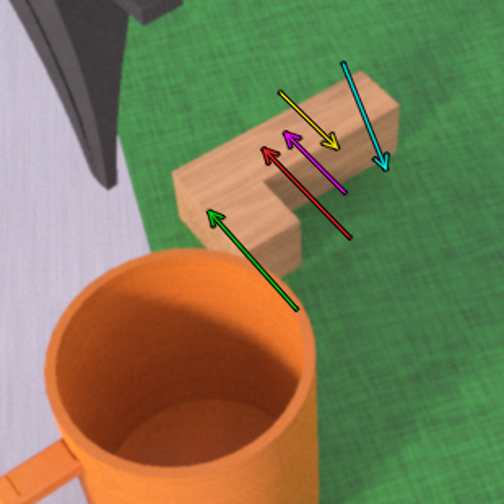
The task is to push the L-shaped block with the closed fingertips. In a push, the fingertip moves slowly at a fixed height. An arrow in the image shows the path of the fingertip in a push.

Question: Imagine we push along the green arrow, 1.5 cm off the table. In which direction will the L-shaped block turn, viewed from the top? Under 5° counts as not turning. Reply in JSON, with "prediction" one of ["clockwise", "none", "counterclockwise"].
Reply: {"prediction": "clockwise"}
